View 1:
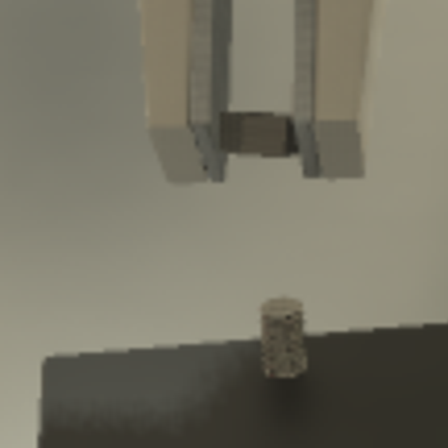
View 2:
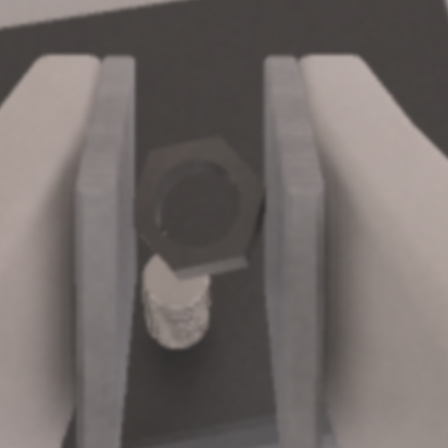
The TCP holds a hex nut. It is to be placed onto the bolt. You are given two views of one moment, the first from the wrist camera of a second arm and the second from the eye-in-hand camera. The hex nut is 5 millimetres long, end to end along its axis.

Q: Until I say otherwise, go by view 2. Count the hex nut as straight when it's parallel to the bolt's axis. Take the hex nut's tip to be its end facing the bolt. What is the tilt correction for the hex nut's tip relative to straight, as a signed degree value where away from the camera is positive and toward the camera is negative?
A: -15°
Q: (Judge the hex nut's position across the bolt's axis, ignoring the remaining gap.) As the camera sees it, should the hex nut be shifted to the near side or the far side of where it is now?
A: the far side
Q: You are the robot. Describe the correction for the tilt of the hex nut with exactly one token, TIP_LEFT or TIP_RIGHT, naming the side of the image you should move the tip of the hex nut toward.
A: TIP_LEFT
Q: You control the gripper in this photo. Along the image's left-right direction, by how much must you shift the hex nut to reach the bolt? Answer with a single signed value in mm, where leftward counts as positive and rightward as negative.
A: +2.3 mm
